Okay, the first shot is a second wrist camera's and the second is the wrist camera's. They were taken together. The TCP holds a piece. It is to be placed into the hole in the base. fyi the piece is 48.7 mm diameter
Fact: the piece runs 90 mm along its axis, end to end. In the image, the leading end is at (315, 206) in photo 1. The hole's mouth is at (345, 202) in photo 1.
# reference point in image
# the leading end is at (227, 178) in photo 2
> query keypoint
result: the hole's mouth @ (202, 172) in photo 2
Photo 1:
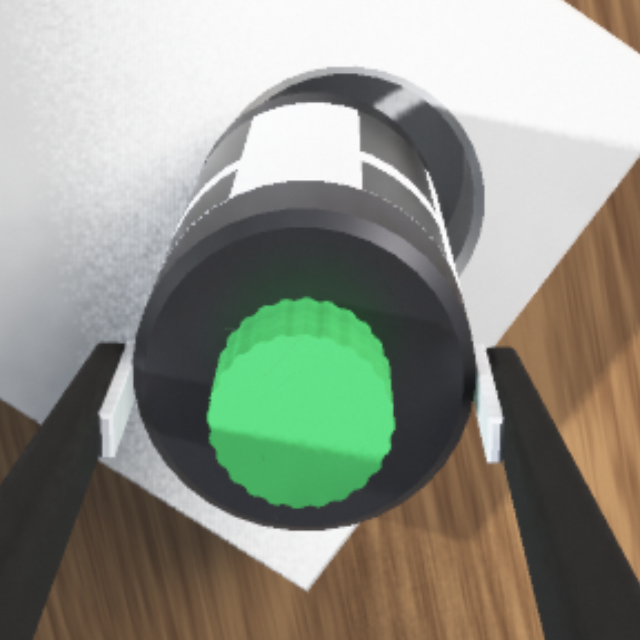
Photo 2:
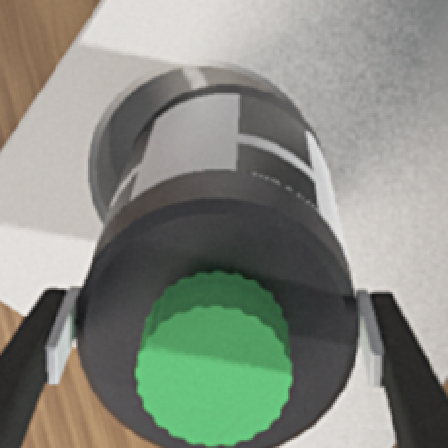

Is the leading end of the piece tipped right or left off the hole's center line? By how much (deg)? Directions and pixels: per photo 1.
0.0°
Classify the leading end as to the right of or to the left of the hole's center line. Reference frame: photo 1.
Left
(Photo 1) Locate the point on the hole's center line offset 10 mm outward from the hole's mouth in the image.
(346, 218)
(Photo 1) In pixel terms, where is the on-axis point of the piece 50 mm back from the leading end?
(308, 302)
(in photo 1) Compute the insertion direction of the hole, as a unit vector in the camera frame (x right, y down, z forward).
[0.02, -0.19, 0.98]
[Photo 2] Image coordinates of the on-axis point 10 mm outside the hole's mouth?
(200, 186)
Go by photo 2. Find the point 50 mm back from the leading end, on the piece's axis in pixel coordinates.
(221, 266)
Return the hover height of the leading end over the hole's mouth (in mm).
3.4 mm
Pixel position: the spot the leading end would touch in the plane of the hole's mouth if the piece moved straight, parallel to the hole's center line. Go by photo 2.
(227, 173)
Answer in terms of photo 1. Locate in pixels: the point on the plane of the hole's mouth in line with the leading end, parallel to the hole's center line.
(315, 201)
